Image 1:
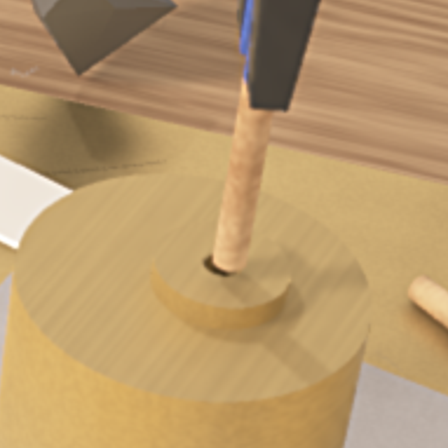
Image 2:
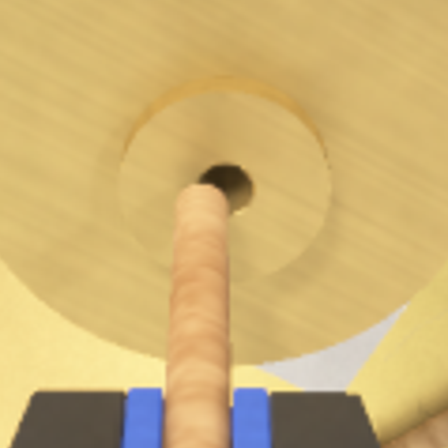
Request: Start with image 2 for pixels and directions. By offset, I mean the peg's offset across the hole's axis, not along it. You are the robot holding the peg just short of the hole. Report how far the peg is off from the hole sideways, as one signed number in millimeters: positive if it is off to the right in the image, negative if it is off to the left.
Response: -2.1 mm
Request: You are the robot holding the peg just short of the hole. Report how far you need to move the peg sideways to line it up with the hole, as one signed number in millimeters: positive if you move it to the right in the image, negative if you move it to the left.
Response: +2.1 mm
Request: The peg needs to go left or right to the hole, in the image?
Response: Right
